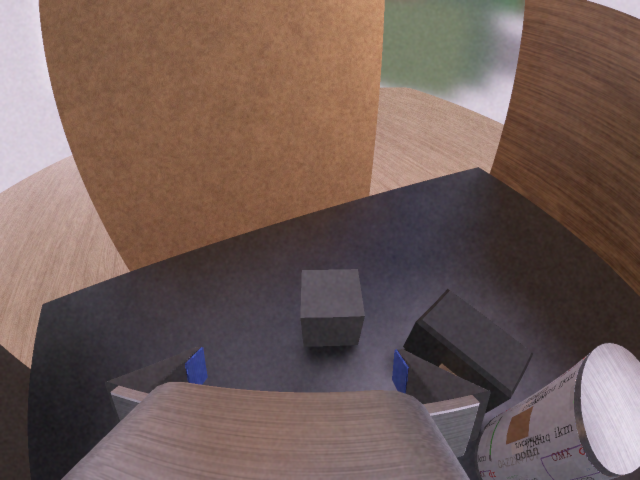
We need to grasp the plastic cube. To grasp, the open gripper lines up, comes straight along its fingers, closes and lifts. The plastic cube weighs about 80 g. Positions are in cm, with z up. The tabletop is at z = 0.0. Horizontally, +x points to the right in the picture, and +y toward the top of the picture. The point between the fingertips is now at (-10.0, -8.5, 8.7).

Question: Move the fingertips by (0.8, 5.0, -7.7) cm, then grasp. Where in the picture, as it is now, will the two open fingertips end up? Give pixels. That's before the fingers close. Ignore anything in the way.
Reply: (261, 345) and (373, 344)

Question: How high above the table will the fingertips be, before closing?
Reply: 1.0 cm

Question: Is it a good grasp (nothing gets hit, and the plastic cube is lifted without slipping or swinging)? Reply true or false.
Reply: false

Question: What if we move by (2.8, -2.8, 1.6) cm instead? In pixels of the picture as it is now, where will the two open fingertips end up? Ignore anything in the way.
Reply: (247, 420) and (476, 403)

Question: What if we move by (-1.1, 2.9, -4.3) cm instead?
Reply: (220, 347) and (355, 350)

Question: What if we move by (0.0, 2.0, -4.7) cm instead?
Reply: (235, 364) and (373, 365)

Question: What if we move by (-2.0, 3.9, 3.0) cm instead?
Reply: (170, 260) and (349, 260)
